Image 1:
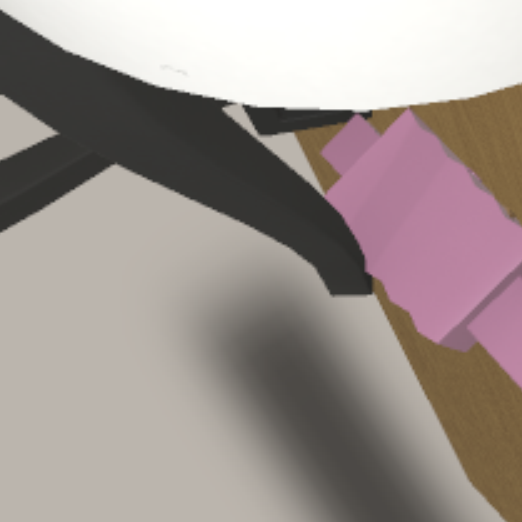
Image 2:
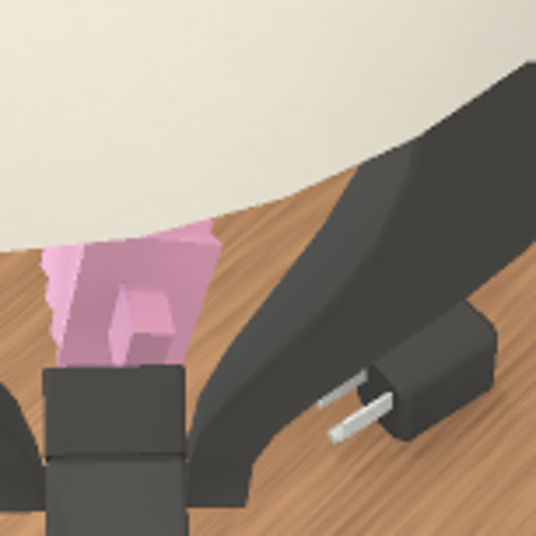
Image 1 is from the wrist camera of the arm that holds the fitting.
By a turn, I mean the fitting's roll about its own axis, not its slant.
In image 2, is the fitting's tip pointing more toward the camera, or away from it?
toward
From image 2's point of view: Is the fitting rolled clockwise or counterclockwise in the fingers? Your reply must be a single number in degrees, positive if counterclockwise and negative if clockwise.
-18
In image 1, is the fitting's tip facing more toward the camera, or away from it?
away
